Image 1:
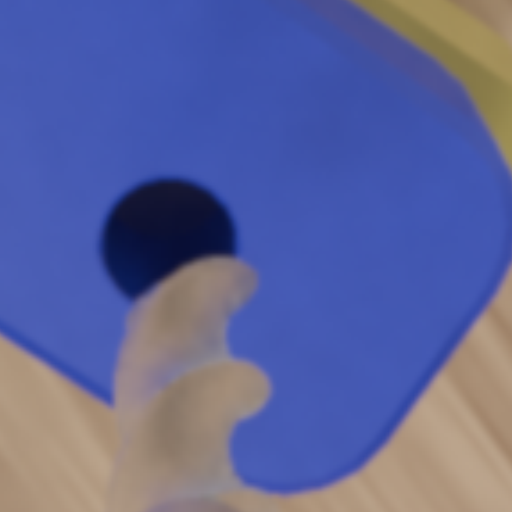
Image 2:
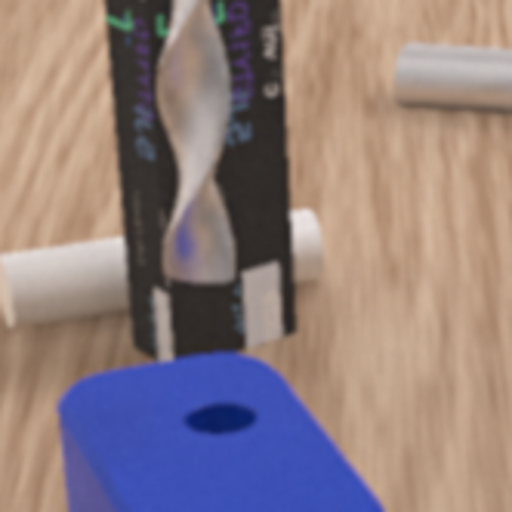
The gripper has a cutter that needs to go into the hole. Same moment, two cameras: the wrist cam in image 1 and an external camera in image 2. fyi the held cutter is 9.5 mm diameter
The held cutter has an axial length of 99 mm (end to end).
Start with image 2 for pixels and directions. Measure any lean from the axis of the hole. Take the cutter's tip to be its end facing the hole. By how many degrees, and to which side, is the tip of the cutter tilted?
2° to the left
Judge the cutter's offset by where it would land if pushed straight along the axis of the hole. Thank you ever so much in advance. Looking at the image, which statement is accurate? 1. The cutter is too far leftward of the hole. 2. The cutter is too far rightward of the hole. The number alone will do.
1
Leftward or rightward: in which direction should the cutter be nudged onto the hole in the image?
Rightward
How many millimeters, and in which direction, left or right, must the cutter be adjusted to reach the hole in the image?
1.6 mm, right
